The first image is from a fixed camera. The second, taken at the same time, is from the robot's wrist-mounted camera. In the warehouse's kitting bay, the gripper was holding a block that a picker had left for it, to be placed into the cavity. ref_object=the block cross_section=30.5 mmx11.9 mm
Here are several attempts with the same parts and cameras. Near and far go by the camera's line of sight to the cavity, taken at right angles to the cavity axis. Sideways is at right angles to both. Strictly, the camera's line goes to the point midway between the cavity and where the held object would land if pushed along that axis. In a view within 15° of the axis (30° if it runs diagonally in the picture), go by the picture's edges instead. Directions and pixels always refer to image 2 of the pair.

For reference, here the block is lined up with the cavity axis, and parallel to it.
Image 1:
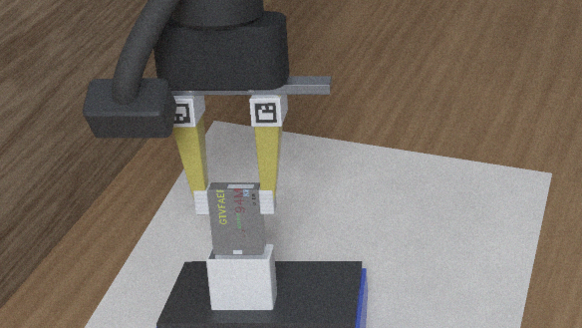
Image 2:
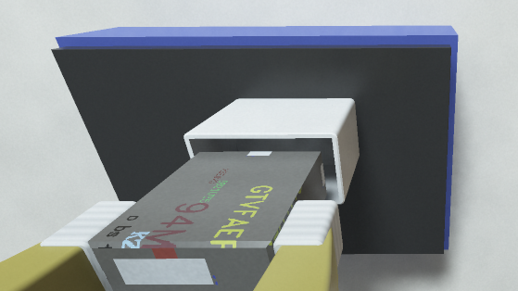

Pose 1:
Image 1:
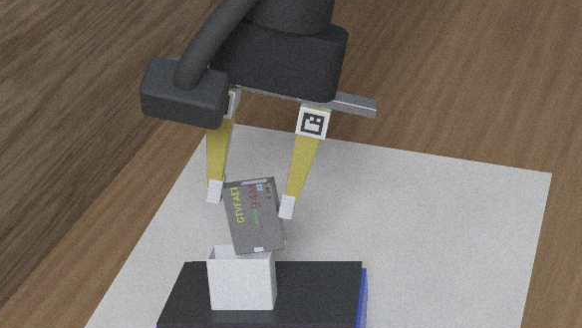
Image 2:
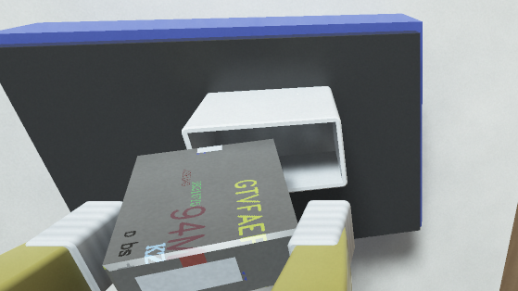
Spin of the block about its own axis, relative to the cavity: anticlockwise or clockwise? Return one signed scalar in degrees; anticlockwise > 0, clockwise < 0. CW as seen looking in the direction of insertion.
0.0
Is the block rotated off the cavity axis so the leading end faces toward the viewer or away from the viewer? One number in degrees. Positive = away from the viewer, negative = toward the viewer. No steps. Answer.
-0.2
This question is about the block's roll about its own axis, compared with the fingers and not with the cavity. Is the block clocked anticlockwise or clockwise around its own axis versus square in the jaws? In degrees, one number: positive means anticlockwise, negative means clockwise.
-1.3
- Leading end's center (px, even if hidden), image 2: (215, 167)
